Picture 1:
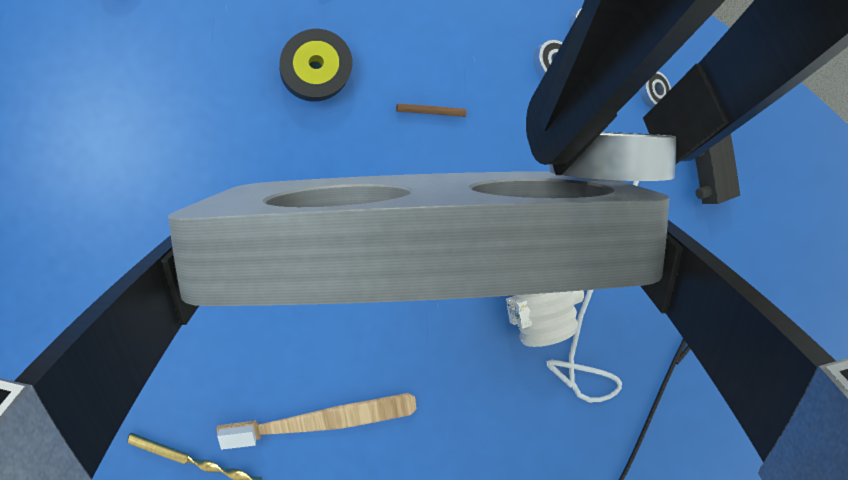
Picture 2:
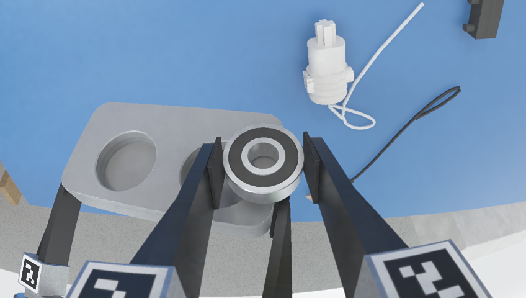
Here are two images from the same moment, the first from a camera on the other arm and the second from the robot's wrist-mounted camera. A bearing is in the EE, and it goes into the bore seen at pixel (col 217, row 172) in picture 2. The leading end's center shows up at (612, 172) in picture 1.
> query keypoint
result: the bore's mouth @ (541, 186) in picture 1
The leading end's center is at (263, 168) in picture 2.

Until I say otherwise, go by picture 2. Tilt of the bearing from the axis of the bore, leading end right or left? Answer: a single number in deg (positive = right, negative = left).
0
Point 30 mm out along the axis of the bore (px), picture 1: (539, 43)
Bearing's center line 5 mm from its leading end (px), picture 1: (612, 150)
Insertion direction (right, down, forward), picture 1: [0.03, 0.97, 0.24]
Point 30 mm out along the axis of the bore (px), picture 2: (202, 123)
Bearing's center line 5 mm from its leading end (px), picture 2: (263, 161)
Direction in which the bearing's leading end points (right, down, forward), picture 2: [0.02, 0.55, 0.84]
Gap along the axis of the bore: 2.5 mm
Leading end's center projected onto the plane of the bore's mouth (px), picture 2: (263, 171)
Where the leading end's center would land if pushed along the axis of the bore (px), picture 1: (611, 184)
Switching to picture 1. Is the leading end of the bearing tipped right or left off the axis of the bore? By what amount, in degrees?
0°
